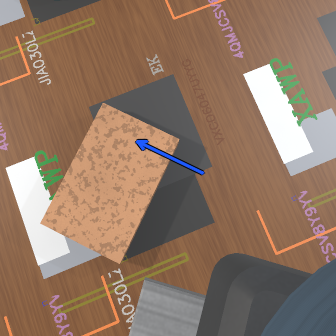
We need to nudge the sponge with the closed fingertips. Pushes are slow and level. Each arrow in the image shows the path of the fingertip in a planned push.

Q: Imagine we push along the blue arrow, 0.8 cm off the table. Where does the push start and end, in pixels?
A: From (202, 172) to (137, 141)

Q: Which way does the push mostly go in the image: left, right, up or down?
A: left

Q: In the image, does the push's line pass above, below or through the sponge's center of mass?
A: Above it

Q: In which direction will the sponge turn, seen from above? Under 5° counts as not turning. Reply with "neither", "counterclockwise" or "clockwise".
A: counterclockwise
